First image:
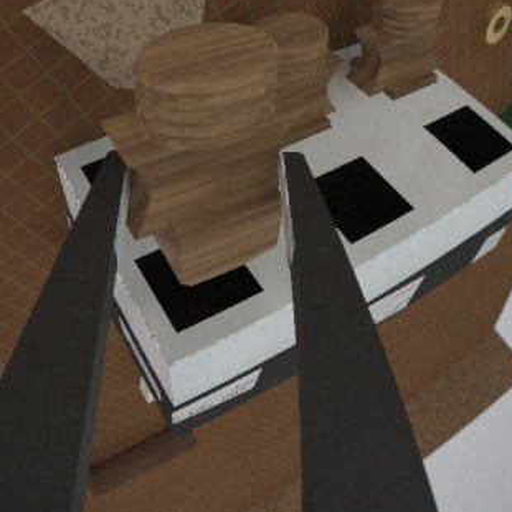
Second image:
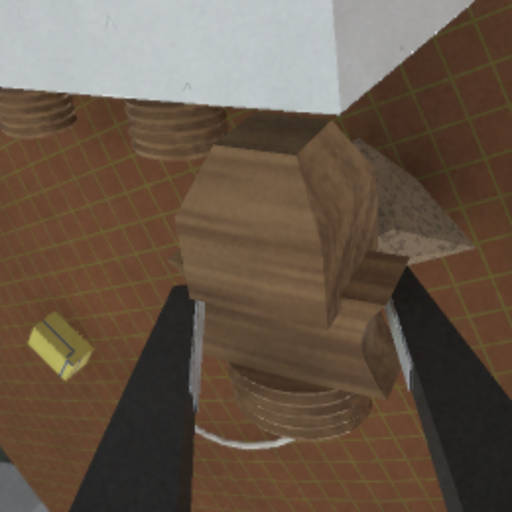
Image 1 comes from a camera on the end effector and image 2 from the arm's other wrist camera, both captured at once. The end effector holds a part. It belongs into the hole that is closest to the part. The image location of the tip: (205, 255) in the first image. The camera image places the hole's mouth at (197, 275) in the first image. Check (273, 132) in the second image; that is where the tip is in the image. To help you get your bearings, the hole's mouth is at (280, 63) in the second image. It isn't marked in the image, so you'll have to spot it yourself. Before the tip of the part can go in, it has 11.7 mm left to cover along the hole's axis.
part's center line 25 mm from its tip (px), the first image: (206, 192)
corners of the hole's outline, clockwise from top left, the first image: (133, 260), (215, 223), (264, 290), (176, 333)
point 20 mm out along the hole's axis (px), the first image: (196, 234)
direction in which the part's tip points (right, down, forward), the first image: [0.08, 0.69, 0.72]
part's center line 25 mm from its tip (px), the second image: (285, 253)
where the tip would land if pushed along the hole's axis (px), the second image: (266, 66)
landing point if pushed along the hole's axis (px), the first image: (205, 278)
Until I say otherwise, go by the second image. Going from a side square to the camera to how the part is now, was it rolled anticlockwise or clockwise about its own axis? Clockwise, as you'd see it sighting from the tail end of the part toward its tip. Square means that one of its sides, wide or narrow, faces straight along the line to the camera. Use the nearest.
anticlockwise
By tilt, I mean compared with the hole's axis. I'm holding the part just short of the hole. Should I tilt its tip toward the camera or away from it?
Away from the camera.
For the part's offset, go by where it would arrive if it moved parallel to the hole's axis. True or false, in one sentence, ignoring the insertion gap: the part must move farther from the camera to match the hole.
True, it must move farther from the camera.
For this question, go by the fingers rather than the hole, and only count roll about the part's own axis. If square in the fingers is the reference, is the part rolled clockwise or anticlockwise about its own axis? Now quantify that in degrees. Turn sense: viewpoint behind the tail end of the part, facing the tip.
anticlockwise, 28 degrees
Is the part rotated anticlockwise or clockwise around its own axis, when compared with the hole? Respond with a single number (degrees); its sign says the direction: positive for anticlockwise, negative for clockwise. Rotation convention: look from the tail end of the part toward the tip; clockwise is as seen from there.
-2
